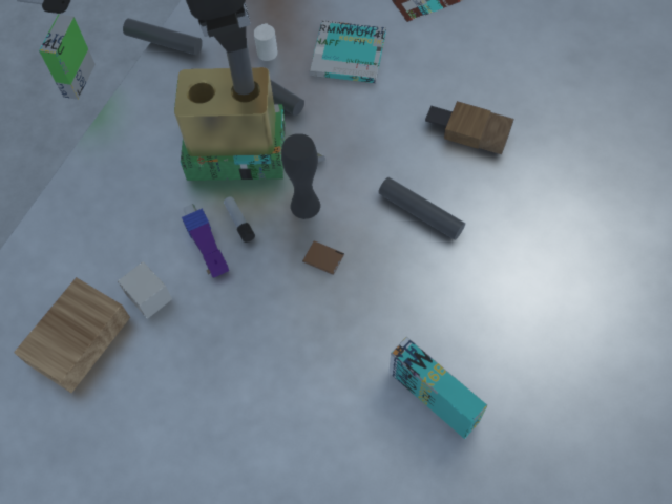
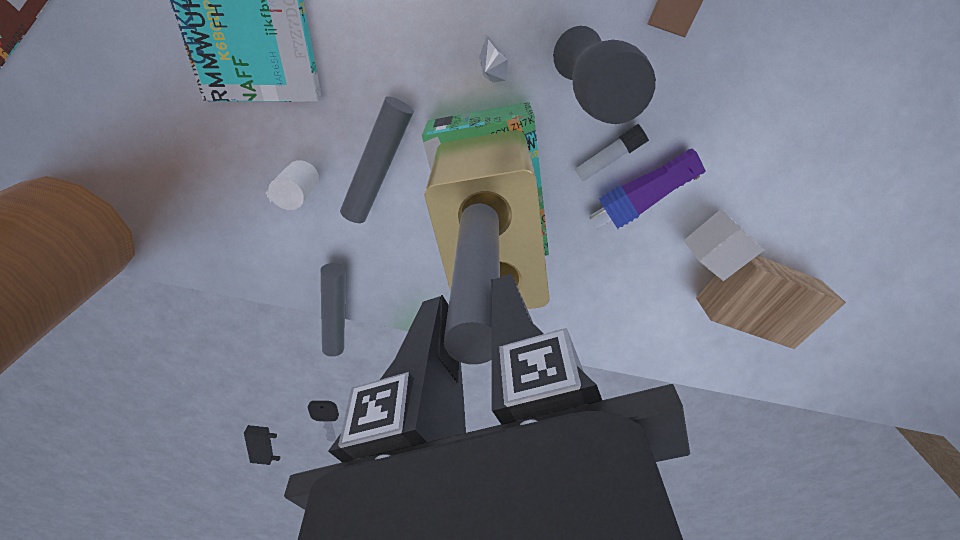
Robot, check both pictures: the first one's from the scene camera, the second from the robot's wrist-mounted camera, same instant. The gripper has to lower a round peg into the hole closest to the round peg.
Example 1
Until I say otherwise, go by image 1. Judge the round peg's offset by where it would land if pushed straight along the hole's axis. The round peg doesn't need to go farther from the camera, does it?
No, it doesn't.

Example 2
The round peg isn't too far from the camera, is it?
Yes, it is.

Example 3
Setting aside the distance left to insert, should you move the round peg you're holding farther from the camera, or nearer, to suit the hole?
Nearer
